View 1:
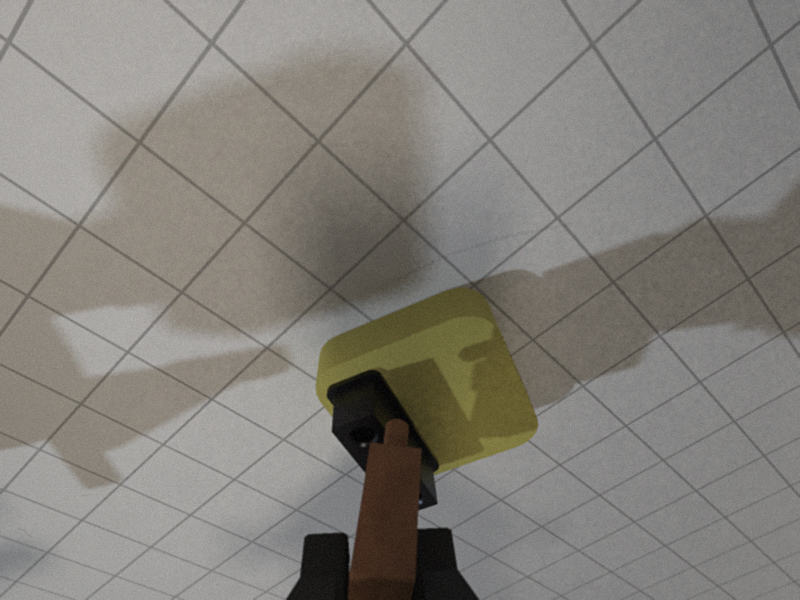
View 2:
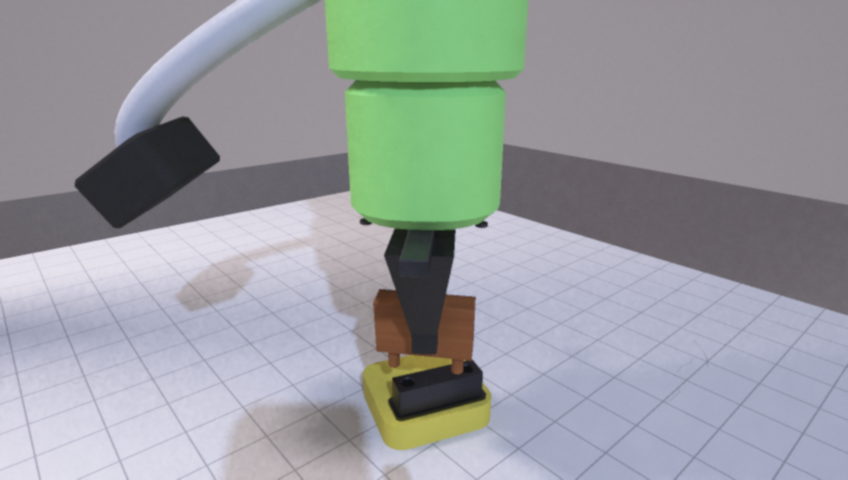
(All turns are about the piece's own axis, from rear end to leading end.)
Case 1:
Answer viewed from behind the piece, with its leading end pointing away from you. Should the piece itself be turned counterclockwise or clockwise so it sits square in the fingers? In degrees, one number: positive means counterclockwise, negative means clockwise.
5
